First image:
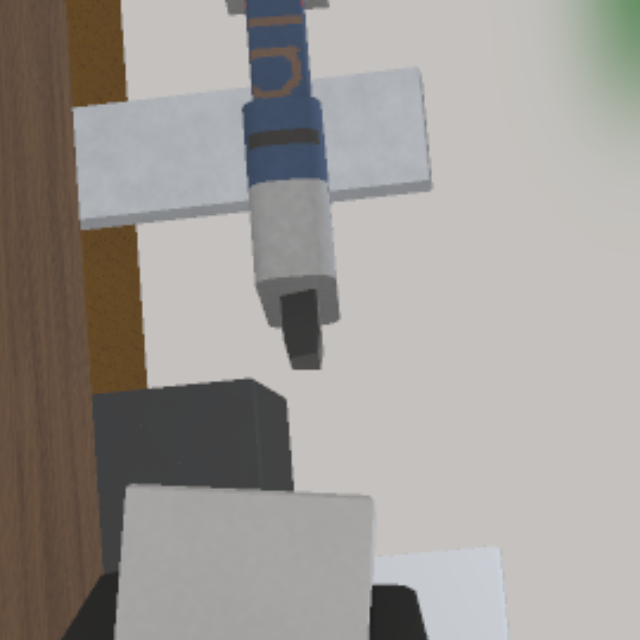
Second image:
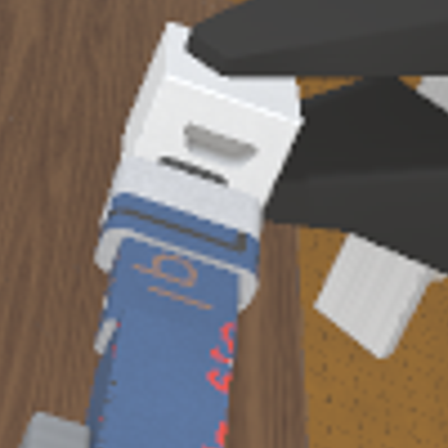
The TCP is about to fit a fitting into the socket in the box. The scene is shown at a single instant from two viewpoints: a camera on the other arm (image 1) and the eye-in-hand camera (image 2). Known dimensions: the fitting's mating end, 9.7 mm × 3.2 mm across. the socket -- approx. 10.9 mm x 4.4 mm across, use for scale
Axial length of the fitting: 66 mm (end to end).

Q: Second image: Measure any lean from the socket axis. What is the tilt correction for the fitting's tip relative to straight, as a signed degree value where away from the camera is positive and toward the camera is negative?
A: +7°
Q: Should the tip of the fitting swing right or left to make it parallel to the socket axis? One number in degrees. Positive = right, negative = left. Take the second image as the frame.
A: -4
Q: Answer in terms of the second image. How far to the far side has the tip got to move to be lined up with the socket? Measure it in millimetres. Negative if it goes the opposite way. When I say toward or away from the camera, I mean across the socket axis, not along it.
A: +2.4
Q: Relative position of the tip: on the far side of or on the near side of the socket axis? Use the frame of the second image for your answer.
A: near side
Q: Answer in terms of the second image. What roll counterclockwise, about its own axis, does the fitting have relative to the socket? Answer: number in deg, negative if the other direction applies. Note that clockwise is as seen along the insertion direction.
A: +1
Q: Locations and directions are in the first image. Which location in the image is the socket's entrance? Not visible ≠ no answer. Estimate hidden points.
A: [282, 498]
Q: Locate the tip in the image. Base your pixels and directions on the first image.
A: [305, 362]
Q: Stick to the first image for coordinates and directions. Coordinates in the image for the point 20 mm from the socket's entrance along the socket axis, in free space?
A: [296, 263]
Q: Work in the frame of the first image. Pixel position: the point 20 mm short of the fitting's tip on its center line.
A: [287, 144]
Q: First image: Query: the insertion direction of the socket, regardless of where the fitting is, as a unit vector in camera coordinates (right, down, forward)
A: [-0.05, 0.99, -0.15]
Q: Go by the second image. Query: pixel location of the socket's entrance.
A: [217, 148]
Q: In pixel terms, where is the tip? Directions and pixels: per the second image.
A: [190, 172]
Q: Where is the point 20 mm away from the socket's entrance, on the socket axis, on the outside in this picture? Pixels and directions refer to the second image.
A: [218, 218]
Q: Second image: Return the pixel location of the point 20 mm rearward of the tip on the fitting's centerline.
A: [176, 266]
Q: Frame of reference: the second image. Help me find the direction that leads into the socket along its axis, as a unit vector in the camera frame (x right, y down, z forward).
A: [-0.01, -0.37, 0.93]
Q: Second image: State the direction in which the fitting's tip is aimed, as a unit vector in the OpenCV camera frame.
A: [0.06, -0.48, 0.88]
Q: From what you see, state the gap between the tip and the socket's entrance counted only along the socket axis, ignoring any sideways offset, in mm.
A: 12.2 mm
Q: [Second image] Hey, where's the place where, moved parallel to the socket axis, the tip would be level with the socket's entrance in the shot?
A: [191, 132]
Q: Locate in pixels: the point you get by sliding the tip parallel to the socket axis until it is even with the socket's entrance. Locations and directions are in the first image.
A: [296, 502]
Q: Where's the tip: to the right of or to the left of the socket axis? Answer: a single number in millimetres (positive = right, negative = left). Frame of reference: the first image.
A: +1.3
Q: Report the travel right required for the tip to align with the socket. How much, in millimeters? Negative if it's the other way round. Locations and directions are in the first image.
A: -1.3
